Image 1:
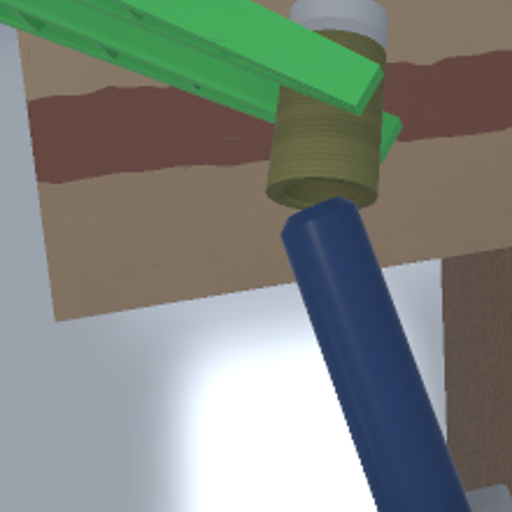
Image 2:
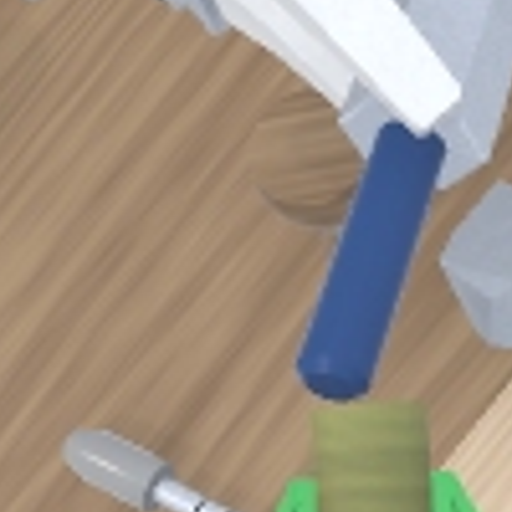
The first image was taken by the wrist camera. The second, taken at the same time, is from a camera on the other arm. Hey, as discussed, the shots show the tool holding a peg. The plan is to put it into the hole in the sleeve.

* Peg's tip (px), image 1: [314, 206]
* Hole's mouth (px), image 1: [322, 195]
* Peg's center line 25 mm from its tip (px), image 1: [403, 452]
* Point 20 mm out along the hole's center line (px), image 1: [302, 401]
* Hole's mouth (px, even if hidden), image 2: [368, 408]
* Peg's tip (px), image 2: [329, 387]
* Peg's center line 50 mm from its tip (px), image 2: [449, 31]
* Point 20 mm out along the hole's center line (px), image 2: [357, 217]
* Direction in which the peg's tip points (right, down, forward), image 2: [-0.31, 0.90, -0.32]
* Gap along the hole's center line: 2 mm
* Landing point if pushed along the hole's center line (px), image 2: [330, 411]
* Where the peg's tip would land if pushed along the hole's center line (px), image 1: [316, 183]
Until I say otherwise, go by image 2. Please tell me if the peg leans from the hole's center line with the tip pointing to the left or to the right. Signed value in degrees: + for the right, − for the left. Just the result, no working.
-19
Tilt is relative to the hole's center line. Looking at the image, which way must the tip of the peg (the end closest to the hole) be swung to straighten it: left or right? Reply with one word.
right
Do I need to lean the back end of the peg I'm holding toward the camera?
Yes.
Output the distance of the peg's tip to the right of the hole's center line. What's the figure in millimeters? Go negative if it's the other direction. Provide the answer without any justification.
-4
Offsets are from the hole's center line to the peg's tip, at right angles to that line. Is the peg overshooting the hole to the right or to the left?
left
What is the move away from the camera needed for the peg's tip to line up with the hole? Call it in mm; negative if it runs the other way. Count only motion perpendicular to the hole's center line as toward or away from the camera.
0
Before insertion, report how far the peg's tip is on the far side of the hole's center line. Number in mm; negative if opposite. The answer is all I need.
0
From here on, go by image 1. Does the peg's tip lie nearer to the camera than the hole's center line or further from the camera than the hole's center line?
Nearer
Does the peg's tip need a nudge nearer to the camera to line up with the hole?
No
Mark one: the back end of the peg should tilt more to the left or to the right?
left
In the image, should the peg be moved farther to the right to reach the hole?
Yes
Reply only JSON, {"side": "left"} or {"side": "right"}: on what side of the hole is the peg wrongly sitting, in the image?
{"side": "left"}
